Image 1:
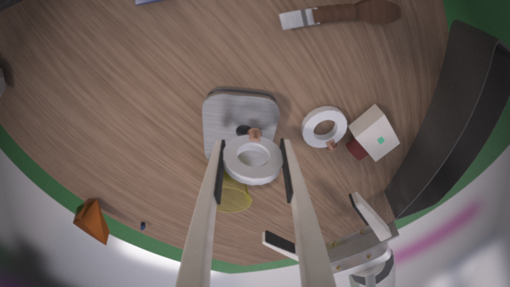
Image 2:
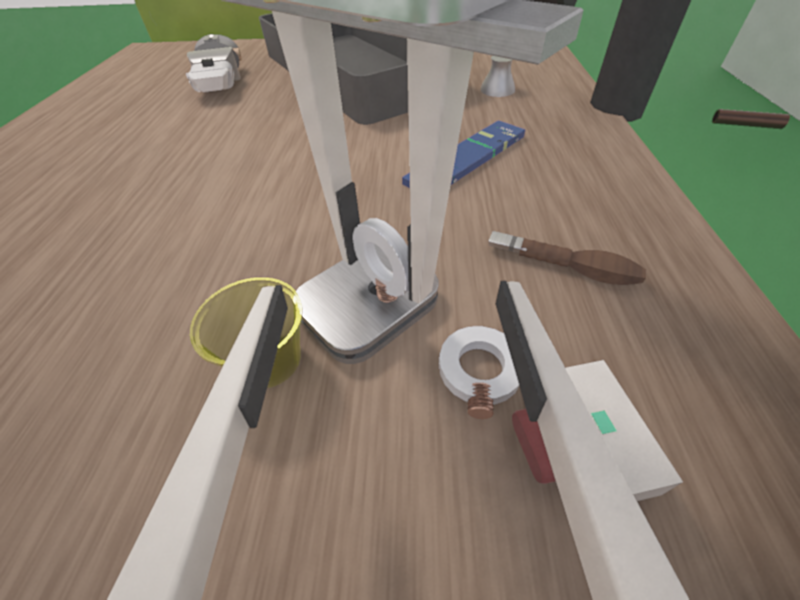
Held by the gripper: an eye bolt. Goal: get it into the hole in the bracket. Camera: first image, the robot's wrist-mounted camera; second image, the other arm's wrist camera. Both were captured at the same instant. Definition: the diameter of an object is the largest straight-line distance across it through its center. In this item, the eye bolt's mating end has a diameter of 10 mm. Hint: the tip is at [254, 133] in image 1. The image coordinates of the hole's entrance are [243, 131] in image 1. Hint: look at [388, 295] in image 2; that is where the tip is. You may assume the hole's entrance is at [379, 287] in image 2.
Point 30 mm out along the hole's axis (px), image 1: [242, 166]
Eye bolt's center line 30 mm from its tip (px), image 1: [252, 168]
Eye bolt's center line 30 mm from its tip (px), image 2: [381, 244]
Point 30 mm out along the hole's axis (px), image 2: [374, 238]
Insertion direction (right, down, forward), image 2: [0.04, 0.67, 0.74]
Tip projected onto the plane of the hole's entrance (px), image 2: [388, 295]
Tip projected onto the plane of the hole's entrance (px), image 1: [254, 133]
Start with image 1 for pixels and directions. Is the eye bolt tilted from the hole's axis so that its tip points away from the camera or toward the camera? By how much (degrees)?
Away, 1°
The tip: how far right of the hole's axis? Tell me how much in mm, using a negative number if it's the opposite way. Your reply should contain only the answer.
7.0
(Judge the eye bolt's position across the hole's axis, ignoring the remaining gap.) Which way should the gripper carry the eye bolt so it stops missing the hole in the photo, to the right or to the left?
It should carry it to the left.
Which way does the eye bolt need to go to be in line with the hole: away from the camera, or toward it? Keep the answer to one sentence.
It needs to go toward the camera.
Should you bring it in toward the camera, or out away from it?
In toward the camera
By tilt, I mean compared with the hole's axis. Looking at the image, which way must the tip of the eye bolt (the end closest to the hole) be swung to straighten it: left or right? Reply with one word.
left
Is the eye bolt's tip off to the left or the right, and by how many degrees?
The right, 3°
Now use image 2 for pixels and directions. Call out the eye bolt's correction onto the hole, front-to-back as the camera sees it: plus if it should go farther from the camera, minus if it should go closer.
+6.1 mm
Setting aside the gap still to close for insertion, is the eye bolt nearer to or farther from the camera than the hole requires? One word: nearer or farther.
nearer
